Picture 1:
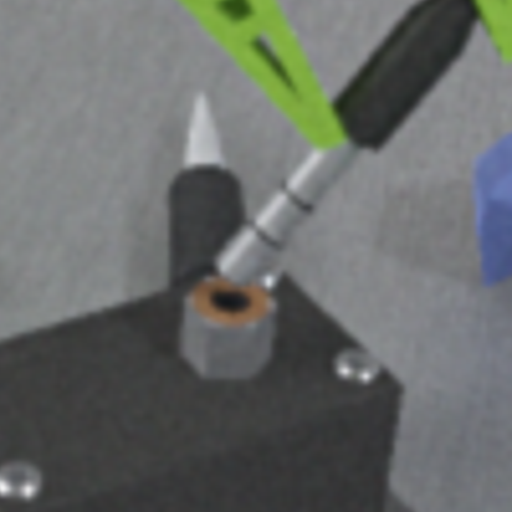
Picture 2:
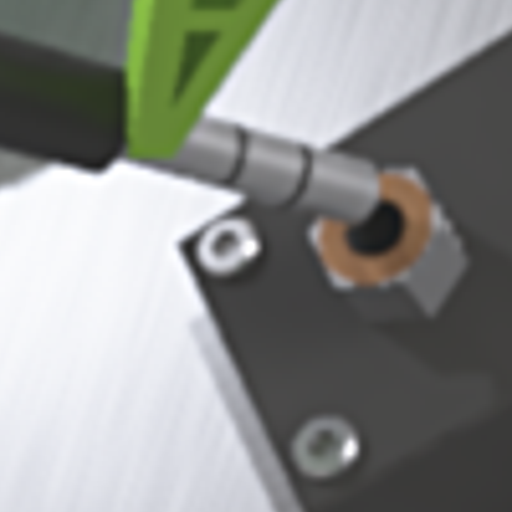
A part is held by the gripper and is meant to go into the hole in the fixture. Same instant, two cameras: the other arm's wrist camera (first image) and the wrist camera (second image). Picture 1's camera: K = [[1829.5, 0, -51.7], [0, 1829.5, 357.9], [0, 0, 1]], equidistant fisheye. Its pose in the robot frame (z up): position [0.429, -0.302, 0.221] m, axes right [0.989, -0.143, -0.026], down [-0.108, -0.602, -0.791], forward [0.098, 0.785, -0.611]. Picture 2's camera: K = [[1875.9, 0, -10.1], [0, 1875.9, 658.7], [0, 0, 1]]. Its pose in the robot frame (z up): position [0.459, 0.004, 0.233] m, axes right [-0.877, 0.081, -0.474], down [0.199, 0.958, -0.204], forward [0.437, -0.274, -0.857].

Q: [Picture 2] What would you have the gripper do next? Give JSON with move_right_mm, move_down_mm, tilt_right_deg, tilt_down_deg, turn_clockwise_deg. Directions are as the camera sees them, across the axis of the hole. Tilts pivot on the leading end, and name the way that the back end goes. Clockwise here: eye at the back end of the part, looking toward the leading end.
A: {"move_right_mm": -0.6, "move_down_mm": 1.0, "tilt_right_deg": 34, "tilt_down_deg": 0, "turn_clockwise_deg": 0}
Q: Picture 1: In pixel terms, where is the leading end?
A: [230, 276]
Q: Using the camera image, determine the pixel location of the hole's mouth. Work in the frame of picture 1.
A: [230, 301]
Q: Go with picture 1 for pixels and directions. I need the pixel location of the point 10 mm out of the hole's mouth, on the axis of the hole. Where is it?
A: [234, 246]
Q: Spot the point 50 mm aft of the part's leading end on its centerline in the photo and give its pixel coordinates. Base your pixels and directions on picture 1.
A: [441, 24]
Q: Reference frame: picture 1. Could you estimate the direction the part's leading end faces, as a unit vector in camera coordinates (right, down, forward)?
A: [-0.53, 0.68, 0.50]
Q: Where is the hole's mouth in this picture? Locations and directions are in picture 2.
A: [375, 228]
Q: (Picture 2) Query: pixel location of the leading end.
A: [364, 196]
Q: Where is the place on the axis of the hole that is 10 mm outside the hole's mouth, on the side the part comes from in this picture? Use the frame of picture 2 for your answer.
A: [344, 187]
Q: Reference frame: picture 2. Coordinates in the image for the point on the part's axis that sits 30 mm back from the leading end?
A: [108, 122]
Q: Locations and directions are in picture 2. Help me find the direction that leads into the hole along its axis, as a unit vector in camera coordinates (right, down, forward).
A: [0.47, 0.20, 0.86]
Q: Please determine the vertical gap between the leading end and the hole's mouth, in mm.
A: 5.3 mm
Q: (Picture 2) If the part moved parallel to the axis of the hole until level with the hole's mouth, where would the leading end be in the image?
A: [380, 217]
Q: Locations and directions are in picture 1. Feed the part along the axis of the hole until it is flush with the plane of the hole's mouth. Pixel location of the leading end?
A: [227, 305]
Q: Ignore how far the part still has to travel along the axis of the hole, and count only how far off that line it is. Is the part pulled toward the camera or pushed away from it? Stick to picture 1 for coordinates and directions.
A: pulled
